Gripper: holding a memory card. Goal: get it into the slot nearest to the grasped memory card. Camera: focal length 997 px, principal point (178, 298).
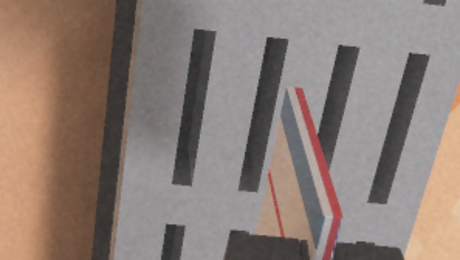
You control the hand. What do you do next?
It's lined up and straight, so guide it straight in.
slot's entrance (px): (262, 118)
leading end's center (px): (276, 168)
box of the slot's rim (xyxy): [237, 36, 288, 192]
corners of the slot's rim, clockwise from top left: (267, 36), (288, 39), (257, 192), (237, 190)
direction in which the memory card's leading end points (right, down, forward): [-0.03, -0.59, 0.81]
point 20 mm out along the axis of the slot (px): (278, 186)
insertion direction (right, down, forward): [-0.04, -0.59, 0.80]
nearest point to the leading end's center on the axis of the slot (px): (273, 167)
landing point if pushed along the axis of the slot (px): (264, 118)
